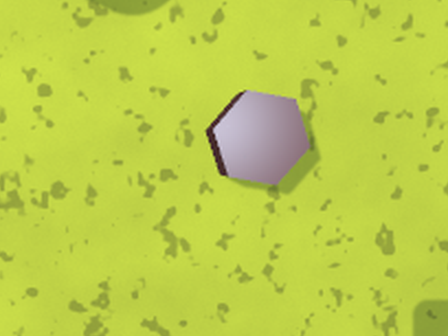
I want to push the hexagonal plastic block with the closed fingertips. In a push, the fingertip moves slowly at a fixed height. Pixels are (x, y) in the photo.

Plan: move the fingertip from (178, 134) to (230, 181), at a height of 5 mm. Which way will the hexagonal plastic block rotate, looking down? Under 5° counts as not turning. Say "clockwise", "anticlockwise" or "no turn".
anticlockwise
